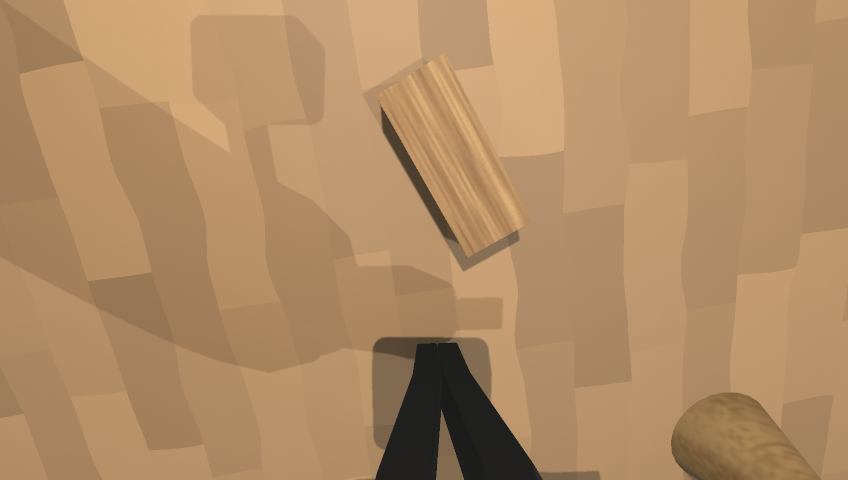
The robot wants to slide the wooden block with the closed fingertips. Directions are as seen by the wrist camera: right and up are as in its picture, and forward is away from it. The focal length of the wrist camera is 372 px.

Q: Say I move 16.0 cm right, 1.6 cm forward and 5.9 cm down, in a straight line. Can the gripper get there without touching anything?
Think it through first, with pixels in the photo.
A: Path of the gripper's tip: [437, 361] to [784, 479]
Height above the table: 1.4 cm to 1.7 cm
After 12.3 cm, a finger hits the cone at [708, 462].
Answer: No.
